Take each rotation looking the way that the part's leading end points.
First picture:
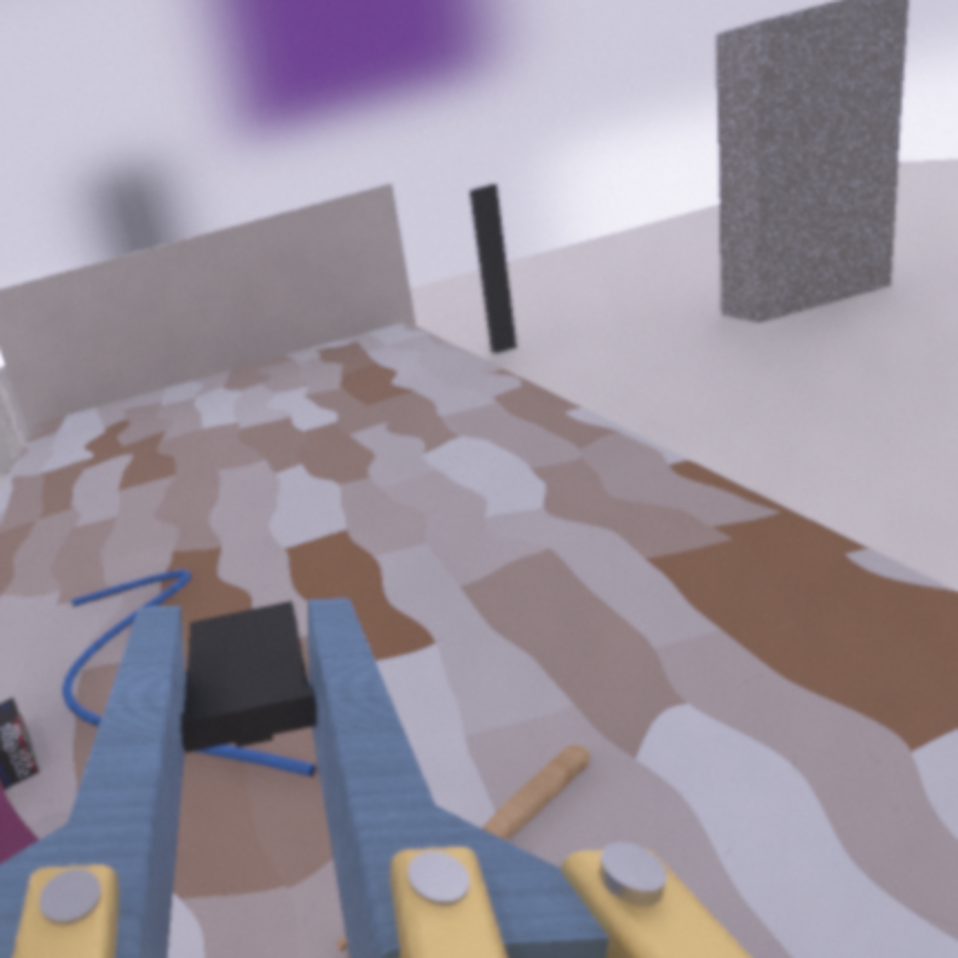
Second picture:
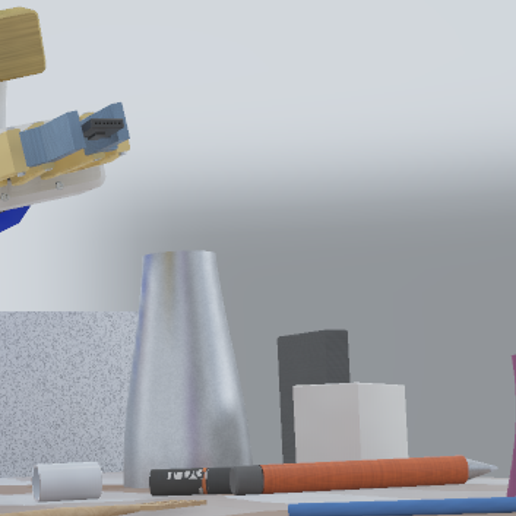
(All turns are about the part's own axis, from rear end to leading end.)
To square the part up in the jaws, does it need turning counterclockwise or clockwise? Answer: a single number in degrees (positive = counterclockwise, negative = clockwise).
-10.7
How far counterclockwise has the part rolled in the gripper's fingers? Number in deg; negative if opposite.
10.7
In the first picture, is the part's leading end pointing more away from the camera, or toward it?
Away
